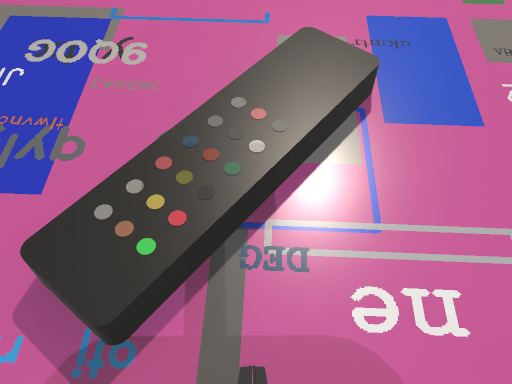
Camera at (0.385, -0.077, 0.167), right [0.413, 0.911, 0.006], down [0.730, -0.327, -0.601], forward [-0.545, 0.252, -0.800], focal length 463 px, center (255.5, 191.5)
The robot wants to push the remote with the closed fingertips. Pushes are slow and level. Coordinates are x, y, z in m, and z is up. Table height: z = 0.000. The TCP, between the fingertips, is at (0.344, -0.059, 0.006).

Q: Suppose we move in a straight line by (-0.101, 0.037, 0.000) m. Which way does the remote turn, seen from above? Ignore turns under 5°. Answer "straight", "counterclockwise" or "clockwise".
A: straight

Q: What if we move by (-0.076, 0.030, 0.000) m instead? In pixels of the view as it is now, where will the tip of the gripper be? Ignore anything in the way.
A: (243, 180)
